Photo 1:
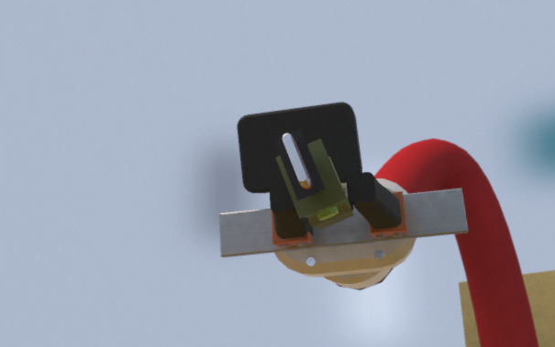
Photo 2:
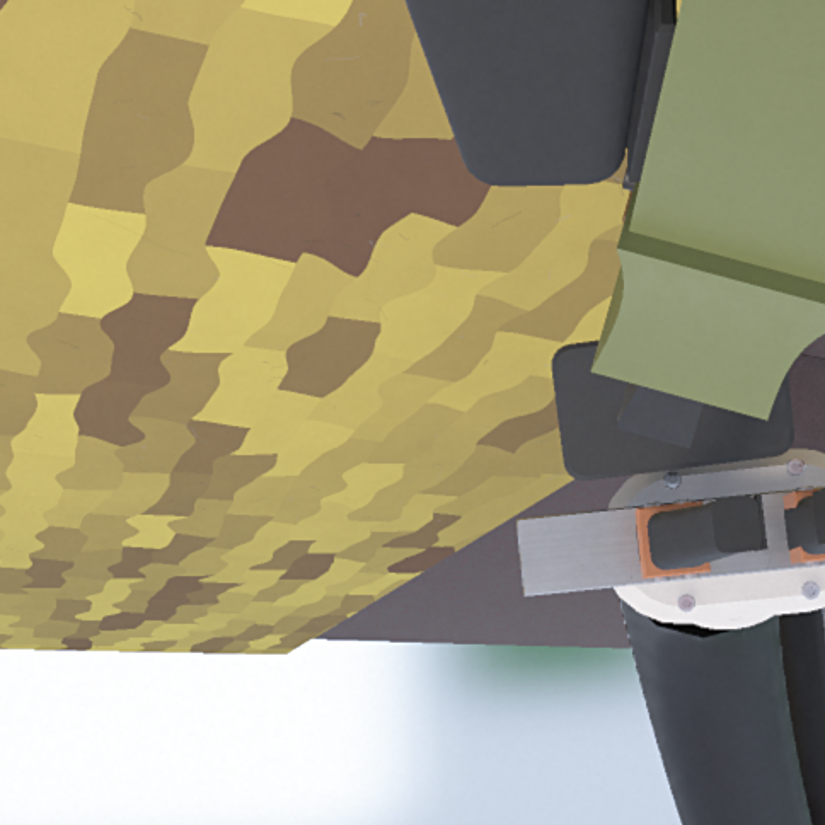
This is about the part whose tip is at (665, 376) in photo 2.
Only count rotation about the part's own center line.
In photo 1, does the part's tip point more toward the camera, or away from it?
Toward
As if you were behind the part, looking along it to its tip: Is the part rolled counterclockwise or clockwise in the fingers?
Clockwise
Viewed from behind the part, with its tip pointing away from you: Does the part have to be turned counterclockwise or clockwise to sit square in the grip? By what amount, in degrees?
Counterclockwise, 17 degrees
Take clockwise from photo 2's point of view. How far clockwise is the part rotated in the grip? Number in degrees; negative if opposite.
+17
